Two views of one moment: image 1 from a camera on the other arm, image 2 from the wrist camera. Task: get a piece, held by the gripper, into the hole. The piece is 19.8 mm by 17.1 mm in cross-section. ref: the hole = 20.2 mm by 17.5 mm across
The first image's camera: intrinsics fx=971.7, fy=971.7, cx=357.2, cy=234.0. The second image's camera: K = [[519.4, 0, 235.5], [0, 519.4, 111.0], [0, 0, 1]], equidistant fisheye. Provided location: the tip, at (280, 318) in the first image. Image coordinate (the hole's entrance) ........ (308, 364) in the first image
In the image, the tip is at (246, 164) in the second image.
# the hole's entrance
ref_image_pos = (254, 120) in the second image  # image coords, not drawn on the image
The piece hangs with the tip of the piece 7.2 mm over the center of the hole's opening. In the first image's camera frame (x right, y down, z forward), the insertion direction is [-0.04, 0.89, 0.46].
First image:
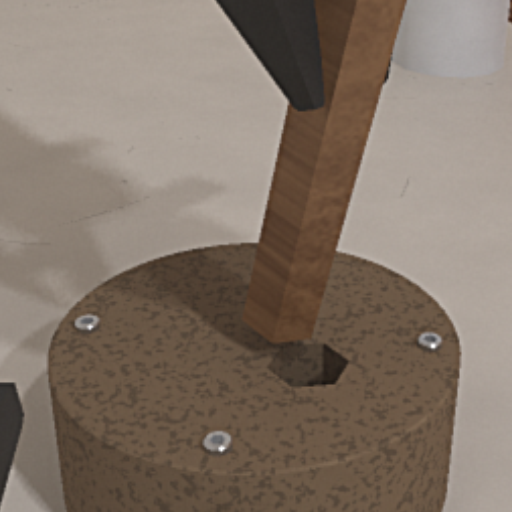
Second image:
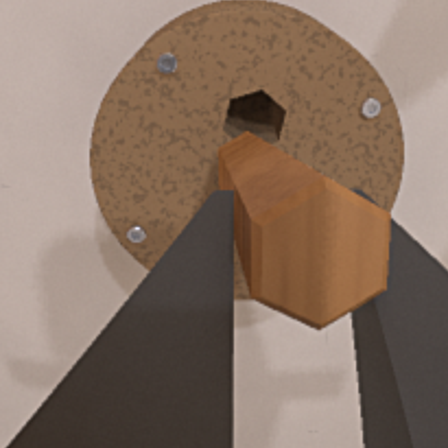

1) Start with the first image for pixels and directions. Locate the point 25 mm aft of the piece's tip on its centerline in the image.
(299, 242)

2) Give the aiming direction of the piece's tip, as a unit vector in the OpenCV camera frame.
[-0.22, 0.75, 0.62]

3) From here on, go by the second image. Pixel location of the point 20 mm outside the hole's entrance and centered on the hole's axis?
(258, 144)

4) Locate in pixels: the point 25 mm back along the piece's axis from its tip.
(256, 176)

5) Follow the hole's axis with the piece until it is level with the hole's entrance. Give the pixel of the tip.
(245, 155)

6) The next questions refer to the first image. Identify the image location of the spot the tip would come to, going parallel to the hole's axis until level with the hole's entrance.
(279, 343)

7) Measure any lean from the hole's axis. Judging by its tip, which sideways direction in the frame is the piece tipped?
Left

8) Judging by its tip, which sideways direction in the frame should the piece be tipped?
Right

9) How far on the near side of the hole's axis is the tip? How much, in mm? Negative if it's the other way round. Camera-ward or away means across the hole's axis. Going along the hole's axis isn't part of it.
-9

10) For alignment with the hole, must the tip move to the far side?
No

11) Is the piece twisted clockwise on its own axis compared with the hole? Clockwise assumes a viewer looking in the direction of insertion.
No

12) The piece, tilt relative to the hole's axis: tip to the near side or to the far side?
Far side

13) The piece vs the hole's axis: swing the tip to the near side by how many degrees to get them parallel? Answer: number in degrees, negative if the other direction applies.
12.7

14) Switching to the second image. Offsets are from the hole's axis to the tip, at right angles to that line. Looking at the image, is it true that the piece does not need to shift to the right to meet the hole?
No

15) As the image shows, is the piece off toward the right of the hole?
No

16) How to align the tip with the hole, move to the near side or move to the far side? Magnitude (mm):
11 mm to the near side

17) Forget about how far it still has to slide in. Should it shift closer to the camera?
Yes

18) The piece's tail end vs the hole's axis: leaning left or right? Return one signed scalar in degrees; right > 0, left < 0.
5.3
